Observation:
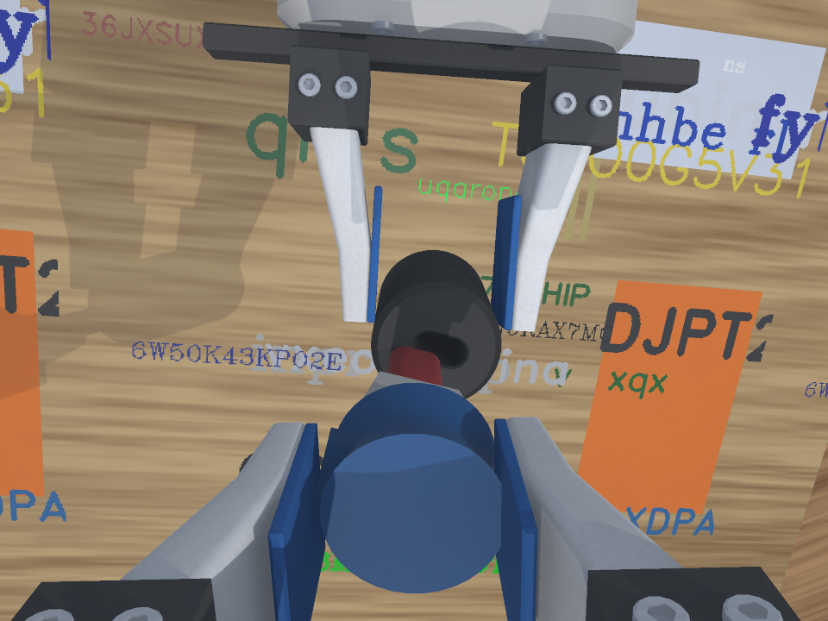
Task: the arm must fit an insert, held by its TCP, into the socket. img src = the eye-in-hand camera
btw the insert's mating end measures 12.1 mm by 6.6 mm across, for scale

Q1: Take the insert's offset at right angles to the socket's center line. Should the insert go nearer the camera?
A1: Yes

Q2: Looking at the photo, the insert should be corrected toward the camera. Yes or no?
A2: Yes

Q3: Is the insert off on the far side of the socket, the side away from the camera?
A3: Yes

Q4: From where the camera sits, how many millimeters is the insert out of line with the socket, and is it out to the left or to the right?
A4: 6 mm, to the left

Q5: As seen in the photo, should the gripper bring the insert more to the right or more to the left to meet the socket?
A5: It should bring it more to the right.

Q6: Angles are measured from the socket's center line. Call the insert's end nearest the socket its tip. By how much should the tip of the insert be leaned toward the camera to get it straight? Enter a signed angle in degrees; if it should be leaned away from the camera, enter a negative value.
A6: -1.7°

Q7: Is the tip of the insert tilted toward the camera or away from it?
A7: toward

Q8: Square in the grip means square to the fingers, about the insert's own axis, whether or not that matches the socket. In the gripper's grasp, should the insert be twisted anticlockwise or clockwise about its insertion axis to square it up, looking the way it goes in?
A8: Anticlockwise

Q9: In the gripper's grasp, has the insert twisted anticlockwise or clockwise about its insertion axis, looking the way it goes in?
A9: Clockwise
